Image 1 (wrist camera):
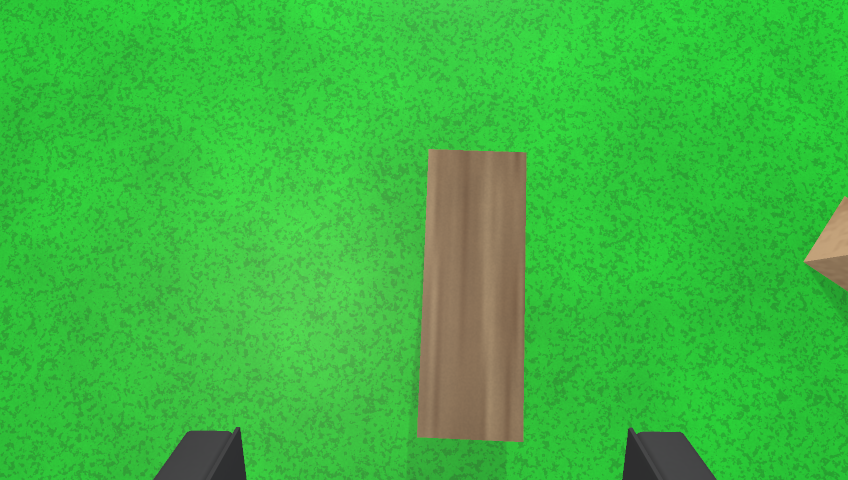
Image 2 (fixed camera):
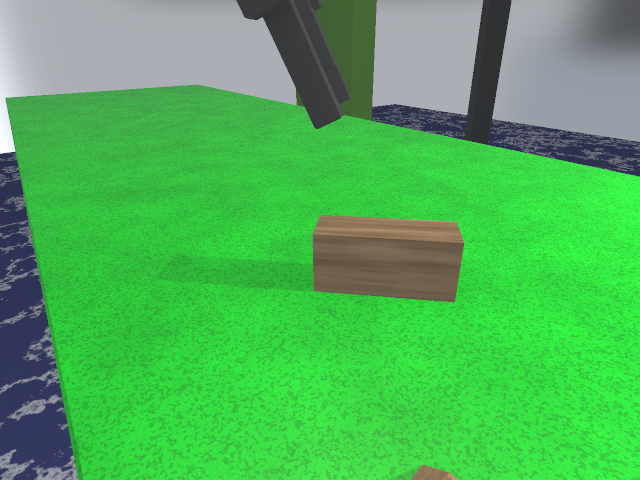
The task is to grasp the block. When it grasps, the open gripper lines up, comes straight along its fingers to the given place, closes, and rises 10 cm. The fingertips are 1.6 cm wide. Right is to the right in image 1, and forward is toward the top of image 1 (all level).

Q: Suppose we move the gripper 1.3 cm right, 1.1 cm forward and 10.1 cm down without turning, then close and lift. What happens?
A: It's held firmly, and lifts cleanly.
